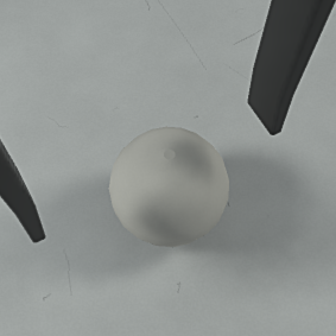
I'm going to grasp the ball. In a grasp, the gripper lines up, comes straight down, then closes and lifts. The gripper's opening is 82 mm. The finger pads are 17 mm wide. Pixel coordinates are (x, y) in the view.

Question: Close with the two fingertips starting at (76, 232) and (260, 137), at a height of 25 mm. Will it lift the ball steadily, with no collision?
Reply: Yes
